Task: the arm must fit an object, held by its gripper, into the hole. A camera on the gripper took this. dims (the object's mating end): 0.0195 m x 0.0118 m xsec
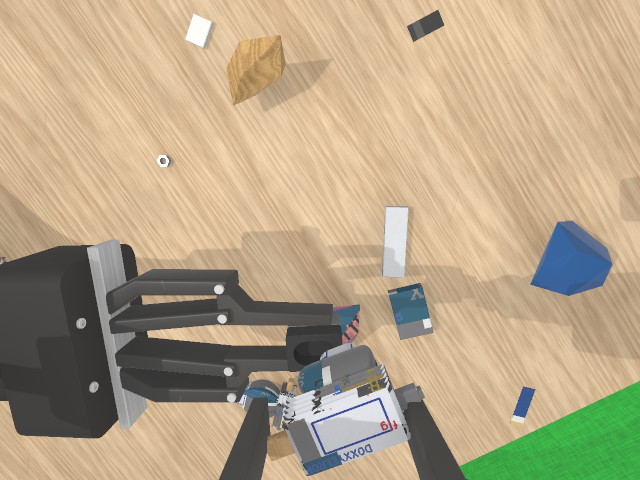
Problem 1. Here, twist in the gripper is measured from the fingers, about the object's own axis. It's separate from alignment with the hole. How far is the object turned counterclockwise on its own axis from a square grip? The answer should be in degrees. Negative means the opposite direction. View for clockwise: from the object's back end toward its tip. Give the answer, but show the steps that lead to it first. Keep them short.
Across its tip, its midline runs from [321, 365] to [359, 351]
Square in the fingers, that would run from [320, 359] to [360, 357]
So it's rolled about 19° counterclockwise
Answer: 19
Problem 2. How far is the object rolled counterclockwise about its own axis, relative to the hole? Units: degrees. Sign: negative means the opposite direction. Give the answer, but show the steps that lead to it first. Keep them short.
Across its tip, its midline runs from [321, 365] to [359, 351]
Matched to the hole, that would run from [320, 359] to [360, 357]
So it's rolled about 19° counterclockwise
Answer: 19
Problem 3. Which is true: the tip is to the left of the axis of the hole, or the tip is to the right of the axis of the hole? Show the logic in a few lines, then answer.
Tip at [340, 358], hole at [314, 353]
Gap along the axis ≈ 3.3 mm
Pushed straight in, it lands at [340, 354]
Its miss has a component of 25.3 px right
Scale that way ≈ 2.16 px/mm
Offset = 25.3 / 2.16 = 11.7 mm
Answer: Right
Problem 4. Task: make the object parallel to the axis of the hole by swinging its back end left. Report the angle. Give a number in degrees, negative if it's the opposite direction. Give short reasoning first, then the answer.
Tip at [340, 358]
50 mm back along its center line: [346, 423]
If it were straight, that would be at [348, 434]
The difference has a component of 1.3 px left
At about 3.02 px/mm, that's 1.3 / 3.02 = 0.4 mm
Its back end leans asin(0.4 / 50) = 0° that way
Answer: 0
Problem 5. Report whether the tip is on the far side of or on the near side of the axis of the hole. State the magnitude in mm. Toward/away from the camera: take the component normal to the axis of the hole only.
Far side, 1.0 mm
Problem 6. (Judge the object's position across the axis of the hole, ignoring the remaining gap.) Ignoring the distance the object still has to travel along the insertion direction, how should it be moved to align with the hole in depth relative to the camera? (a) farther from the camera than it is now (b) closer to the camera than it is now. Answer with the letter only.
b
